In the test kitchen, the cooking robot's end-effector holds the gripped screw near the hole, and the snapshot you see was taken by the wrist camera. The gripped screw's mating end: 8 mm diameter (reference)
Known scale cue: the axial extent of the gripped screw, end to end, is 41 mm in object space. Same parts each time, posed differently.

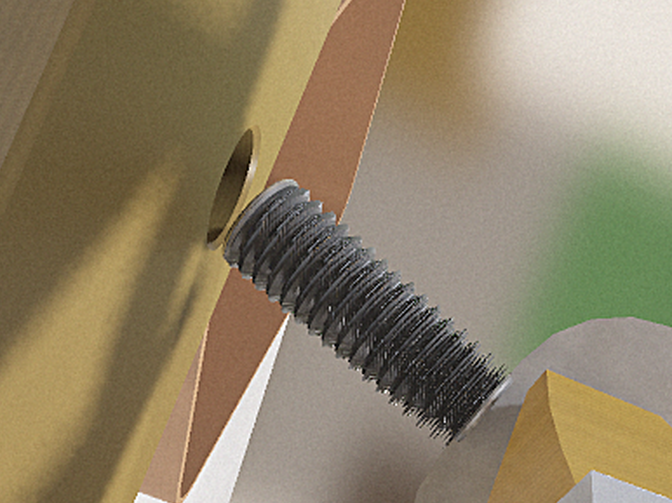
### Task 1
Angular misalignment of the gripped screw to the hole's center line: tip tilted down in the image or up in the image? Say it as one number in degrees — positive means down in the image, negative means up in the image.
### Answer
-19

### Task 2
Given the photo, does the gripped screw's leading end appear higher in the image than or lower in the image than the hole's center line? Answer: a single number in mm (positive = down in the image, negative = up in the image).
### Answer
1.4

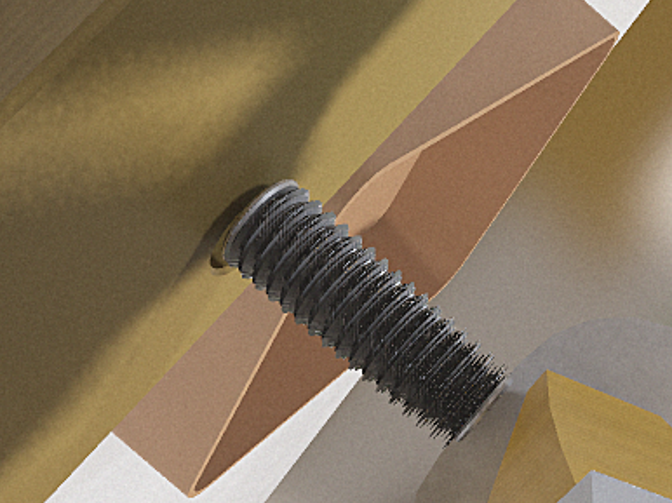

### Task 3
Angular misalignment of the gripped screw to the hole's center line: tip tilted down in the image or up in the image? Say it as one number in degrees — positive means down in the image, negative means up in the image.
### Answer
0

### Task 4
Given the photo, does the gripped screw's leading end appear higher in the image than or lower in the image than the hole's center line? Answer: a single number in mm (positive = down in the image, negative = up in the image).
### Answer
-0.7

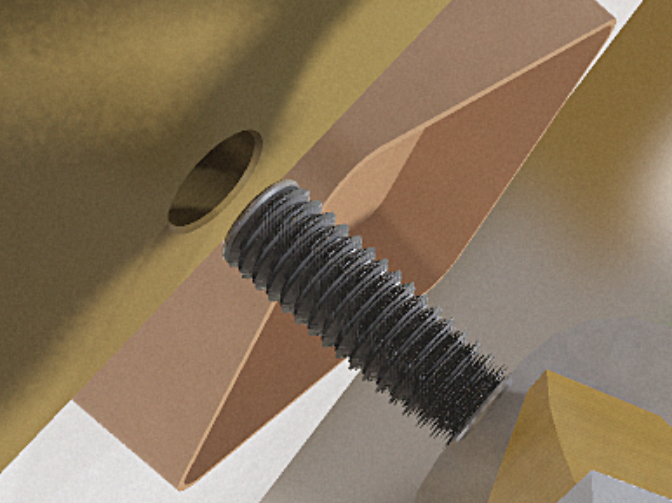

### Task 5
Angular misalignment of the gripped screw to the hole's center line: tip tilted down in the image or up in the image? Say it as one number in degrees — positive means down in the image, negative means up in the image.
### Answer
0

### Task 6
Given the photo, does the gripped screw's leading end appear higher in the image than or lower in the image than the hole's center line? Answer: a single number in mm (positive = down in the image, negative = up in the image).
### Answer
0.0

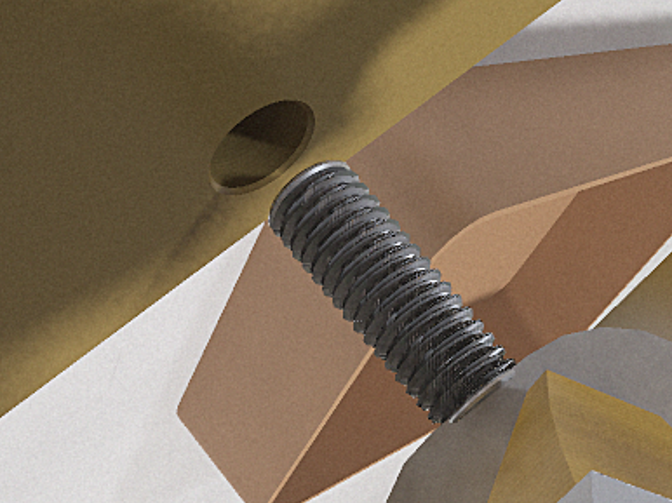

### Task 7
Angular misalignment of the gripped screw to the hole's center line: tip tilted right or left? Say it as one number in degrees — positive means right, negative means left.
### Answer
0

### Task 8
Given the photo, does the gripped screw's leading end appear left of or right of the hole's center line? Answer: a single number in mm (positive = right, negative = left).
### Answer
0.4

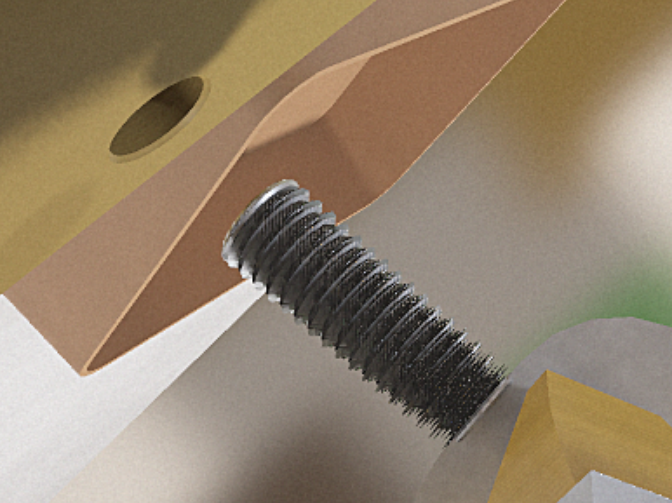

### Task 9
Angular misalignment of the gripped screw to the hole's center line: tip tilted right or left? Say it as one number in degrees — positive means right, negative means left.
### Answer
-8

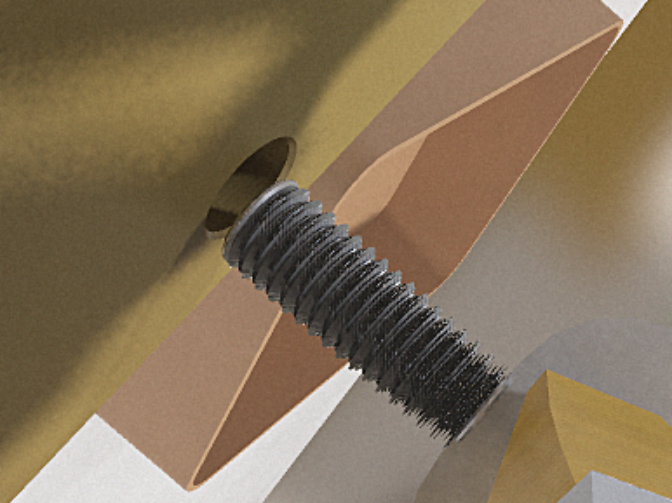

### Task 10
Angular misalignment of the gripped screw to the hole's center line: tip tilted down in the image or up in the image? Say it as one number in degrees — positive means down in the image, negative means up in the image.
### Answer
0

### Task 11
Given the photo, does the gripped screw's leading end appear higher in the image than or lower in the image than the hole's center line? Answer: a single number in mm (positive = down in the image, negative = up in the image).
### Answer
1.4

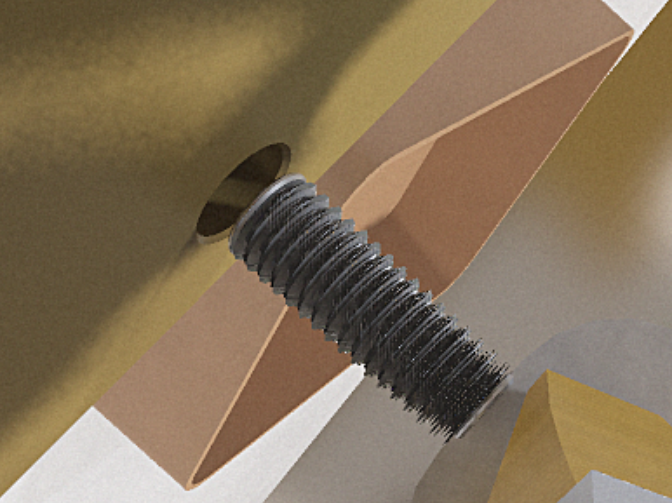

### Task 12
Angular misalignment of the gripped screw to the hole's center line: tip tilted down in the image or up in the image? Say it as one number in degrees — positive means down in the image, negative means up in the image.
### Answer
0

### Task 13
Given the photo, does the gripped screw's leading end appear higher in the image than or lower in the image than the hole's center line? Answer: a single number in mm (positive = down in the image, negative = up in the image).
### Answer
-0.1

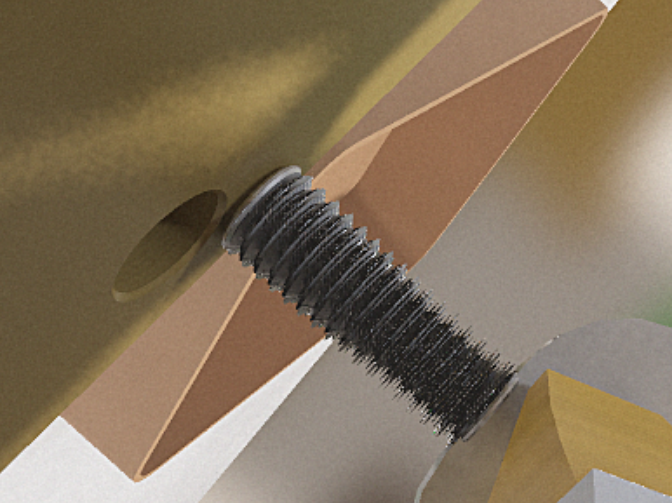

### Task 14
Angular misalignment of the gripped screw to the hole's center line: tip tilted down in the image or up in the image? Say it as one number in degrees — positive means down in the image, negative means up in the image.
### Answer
1

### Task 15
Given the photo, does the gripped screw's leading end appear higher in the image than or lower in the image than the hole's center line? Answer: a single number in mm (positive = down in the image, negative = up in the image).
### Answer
-5.9
